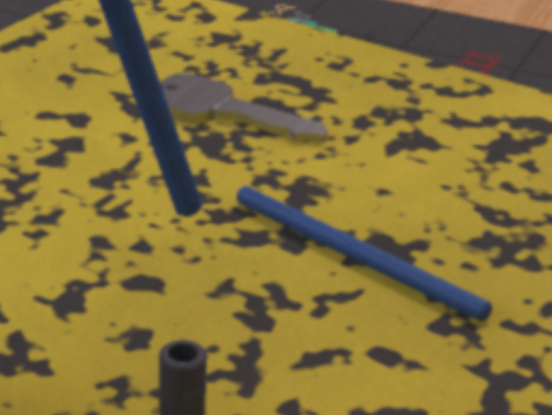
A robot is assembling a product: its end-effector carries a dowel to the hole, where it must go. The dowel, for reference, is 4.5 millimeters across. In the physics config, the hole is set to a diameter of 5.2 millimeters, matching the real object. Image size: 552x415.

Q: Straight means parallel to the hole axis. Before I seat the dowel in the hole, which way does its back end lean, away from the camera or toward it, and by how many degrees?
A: Toward the camera, by 4.3 degrees.
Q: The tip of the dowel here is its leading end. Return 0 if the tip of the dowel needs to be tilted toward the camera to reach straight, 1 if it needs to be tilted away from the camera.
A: 0
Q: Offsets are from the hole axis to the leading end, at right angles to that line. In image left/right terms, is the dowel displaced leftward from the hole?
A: No
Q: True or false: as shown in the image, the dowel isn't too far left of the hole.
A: True
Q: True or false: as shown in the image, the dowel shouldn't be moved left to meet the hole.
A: False
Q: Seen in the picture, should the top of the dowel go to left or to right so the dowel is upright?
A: right
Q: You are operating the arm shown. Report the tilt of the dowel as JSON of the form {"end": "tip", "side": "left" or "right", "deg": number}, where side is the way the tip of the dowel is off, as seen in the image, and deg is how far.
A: {"end": "tip", "side": "right", "deg": 17.3}
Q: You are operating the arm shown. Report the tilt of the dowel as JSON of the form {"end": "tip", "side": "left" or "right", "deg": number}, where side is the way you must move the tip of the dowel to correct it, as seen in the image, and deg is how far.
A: {"end": "tip", "side": "left", "deg": 17.3}
